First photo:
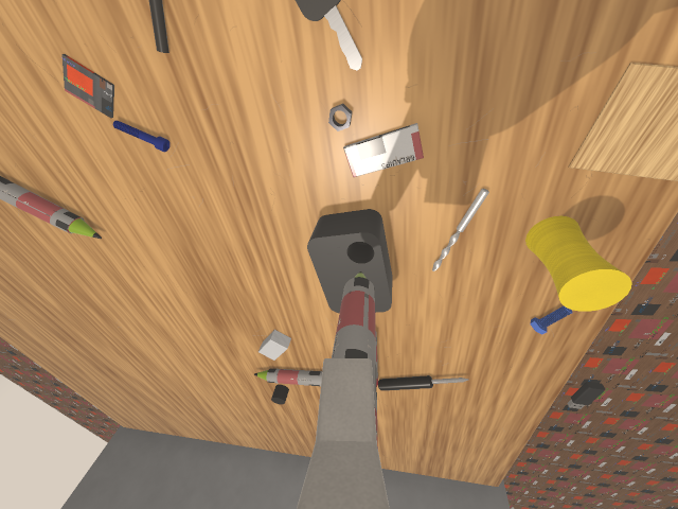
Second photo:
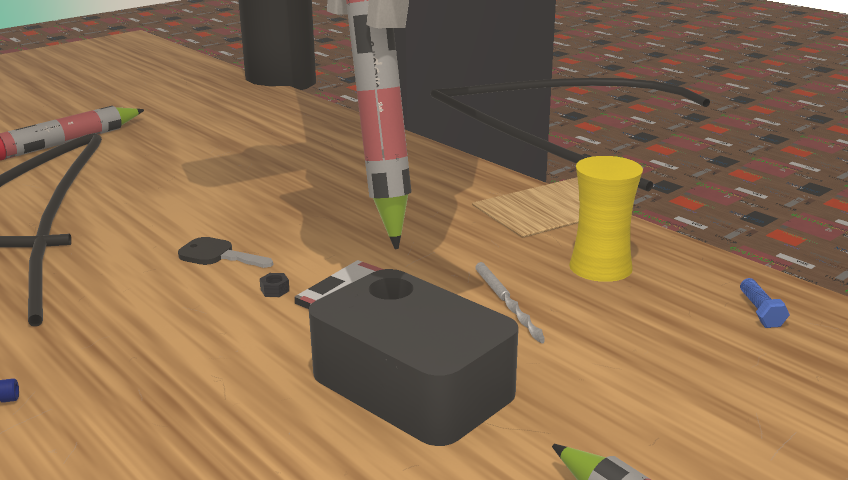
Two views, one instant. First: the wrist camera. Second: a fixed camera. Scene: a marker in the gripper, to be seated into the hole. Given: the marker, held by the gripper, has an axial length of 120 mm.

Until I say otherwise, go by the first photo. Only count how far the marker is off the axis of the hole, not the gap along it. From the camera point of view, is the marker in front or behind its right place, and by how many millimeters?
Behind, 1.2 mm
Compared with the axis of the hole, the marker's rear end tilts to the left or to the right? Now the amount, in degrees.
Right, 2.0°
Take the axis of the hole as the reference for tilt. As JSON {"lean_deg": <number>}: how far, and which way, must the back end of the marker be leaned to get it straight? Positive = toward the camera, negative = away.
{"lean_deg": -15.4}
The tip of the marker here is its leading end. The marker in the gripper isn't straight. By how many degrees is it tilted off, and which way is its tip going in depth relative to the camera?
15.4°, tip away from the camera
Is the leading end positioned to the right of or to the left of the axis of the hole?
Right
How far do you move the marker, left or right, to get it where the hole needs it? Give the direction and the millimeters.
2.5 mm left
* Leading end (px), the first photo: (360, 272)
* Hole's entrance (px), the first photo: (360, 252)
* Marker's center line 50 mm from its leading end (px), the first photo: (357, 318)
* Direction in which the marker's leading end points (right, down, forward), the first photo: [0.11, -0.38, 0.92]
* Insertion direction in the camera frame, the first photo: [0.17, -0.61, 0.78]
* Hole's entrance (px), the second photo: (391, 288)
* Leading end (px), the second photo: (396, 248)
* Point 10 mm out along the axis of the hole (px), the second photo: (390, 267)
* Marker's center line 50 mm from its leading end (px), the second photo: (383, 130)
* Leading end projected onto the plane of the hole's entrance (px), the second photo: (397, 288)
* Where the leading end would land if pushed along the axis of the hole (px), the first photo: (363, 254)
